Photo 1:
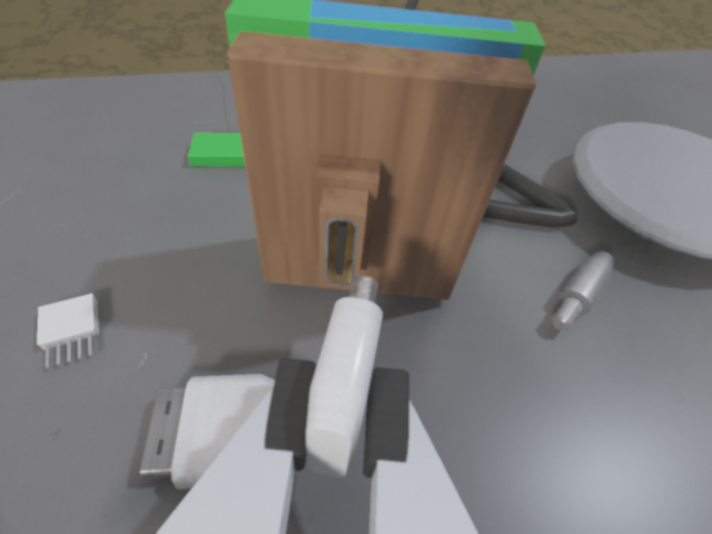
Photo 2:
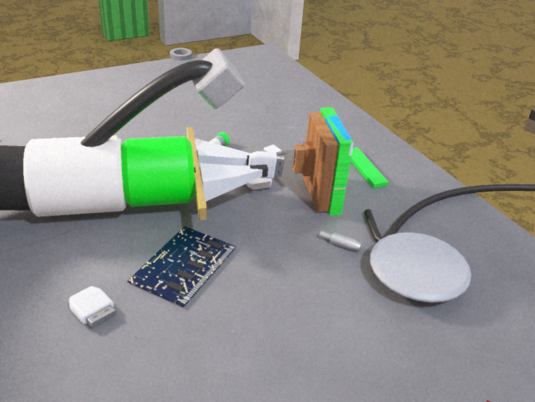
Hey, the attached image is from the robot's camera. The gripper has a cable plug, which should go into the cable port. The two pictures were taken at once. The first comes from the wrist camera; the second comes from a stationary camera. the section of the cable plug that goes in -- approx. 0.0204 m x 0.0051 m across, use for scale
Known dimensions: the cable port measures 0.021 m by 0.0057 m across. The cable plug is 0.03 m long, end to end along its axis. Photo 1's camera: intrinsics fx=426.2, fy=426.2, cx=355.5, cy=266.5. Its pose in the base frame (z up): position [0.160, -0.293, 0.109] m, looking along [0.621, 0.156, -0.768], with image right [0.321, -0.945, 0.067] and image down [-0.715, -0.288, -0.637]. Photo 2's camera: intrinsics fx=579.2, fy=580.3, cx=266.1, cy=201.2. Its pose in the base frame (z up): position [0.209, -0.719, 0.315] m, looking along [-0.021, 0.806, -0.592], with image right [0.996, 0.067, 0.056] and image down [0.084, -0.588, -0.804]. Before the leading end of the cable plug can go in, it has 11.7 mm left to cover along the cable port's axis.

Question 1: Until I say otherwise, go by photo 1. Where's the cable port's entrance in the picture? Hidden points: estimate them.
(340, 254)
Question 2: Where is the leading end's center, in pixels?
(361, 308)
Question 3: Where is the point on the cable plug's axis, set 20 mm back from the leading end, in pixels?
(341, 395)
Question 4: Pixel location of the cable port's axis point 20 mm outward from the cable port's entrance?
(330, 332)
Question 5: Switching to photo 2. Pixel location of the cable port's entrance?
(294, 159)
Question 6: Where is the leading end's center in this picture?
(282, 166)
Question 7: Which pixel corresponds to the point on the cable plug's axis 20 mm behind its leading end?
(260, 164)
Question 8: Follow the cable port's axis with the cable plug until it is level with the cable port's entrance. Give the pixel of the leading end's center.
(295, 165)
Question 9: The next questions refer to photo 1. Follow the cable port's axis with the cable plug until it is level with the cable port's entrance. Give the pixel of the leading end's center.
(365, 265)
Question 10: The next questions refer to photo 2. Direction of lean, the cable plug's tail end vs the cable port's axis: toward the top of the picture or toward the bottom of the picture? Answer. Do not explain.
Up
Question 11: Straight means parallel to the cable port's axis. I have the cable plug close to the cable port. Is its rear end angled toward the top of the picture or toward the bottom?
Top
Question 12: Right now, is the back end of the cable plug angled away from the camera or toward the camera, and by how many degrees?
Away from the camera, 3.9 degrees
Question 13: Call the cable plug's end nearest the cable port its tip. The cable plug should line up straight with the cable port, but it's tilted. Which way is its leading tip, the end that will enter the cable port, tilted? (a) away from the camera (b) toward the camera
b
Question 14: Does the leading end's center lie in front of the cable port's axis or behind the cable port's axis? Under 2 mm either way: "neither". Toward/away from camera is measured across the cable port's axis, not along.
In front
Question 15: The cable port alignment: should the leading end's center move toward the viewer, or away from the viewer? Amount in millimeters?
3 mm away
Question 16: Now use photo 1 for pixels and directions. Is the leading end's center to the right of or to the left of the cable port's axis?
Right
